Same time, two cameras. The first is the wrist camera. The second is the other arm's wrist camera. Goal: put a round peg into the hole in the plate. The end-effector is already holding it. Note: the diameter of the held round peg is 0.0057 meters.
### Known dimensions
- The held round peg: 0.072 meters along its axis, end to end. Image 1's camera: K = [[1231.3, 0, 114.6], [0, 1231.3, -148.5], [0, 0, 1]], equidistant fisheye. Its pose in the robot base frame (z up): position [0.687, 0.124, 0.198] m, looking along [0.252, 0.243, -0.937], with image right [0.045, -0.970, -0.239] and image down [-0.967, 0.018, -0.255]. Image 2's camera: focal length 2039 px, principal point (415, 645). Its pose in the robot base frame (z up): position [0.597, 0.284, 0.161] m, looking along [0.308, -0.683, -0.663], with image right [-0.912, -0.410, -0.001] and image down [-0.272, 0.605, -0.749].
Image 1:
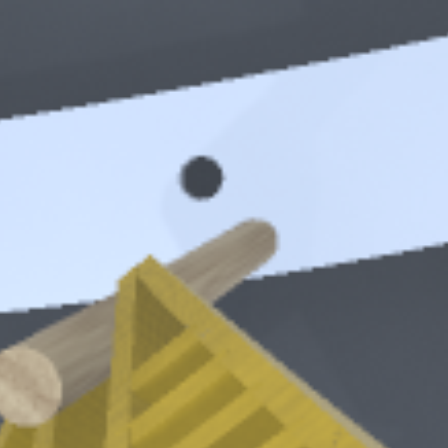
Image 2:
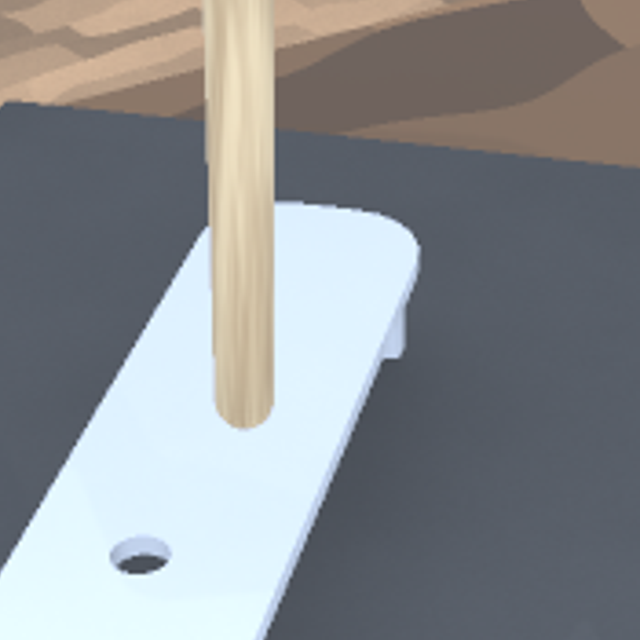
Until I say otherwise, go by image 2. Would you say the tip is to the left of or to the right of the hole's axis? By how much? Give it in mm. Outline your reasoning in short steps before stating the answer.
Tip at (244, 421), hole at (140, 555)
Gap along the axis ≈ 11.9 mm
Pushed straight in, it lands at (251, 518)
Its miss has a component of 113.5 px to the right
Scale that way ≈ 10.1 px/mm
Offset = 113.5 / 10.1 = 11.2 mm
Answer: Right, 11.2 mm

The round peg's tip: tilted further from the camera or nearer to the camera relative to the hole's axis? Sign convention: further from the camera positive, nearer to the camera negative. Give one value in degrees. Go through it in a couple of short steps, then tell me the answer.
Tip at (244, 421)
30 mm back along its center line: (240, 162)
If it were straight, that would be at (225, 137)
The difference has a component of 22.6 px nearer to the camera
At about 5.58 px/mm, that's 22.6 / 5.58 = 4.1 mm
Its rear end leans asin(4.1 / 30) = 8° that way, so its tip points further from the camera
Answer: 8

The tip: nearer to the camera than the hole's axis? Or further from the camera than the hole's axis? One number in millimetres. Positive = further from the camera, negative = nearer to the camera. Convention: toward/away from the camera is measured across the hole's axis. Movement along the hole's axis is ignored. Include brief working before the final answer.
Tip at (244, 421), hole at (140, 555)
Gap along the axis ≈ 11.9 mm
Pushed straight in, it lands at (251, 518)
Its miss has a component of 27.4 px further from the camera
Scale that way ≈ 6.23 px/mm
Offset = 27.4 / 6.23 = 4.4 mm
Answer: 4.4
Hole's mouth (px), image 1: (201, 178)
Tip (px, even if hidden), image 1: (259, 238)
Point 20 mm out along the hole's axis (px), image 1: (171, 178)
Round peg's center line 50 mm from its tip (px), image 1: (127, 323)
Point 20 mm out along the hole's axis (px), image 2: (120, 385)
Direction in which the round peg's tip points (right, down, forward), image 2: [-0.05, 0.66, 0.75]
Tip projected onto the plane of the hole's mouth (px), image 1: (271, 234)
